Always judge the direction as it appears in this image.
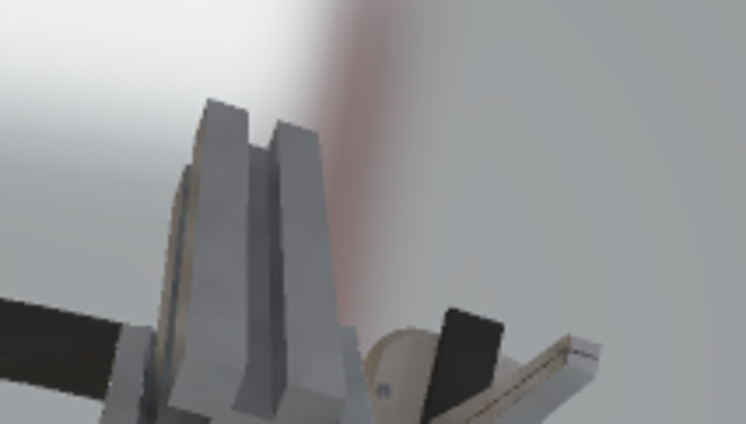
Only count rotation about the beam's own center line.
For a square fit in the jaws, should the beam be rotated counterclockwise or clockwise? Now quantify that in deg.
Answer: counterclockwise, 18°
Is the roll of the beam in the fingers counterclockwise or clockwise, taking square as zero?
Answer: clockwise
